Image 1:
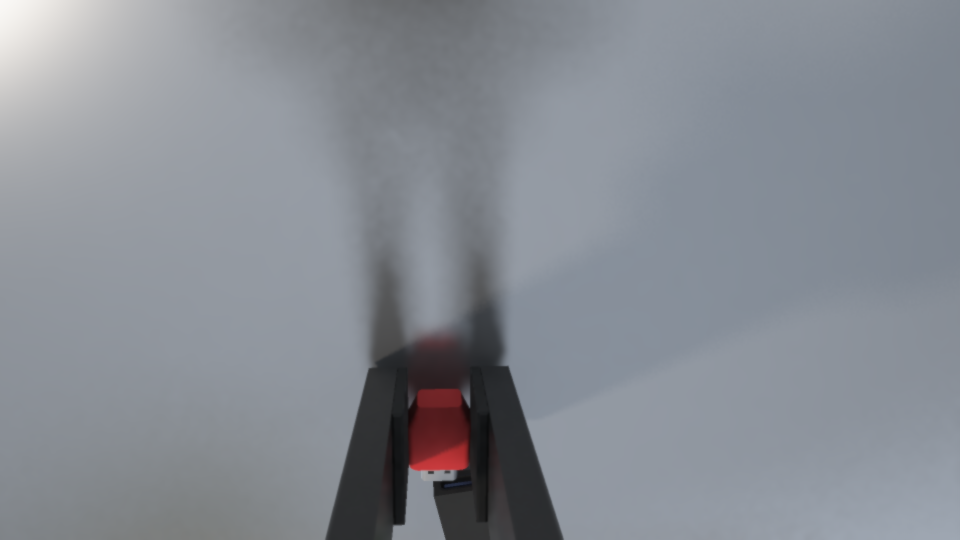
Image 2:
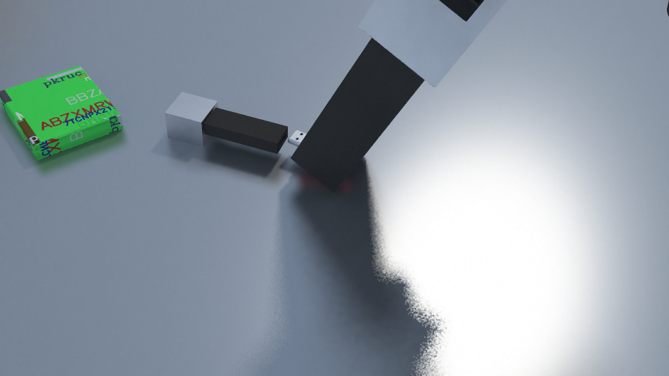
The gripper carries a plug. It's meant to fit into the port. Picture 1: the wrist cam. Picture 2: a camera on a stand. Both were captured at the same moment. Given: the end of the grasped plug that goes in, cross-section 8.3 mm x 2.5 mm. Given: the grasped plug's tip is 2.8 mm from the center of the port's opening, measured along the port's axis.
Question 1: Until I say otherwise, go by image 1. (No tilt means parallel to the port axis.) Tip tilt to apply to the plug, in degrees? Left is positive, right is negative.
-9°
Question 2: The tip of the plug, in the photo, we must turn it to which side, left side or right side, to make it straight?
right
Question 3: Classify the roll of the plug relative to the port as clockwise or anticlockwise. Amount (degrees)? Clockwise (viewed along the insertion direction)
Clockwise, 2°
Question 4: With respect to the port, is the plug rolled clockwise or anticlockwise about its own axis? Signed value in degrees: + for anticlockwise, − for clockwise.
-2
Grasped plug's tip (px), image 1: (439, 476)
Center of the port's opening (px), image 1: (458, 481)
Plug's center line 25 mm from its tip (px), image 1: (439, 401)
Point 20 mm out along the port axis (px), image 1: (444, 425)
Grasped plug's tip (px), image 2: (292, 136)
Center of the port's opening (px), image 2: (282, 140)
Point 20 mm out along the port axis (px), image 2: (327, 152)
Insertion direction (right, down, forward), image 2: [-0.94, -0.26, 0.20]
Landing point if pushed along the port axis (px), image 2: (286, 134)
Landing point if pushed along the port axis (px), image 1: (441, 484)
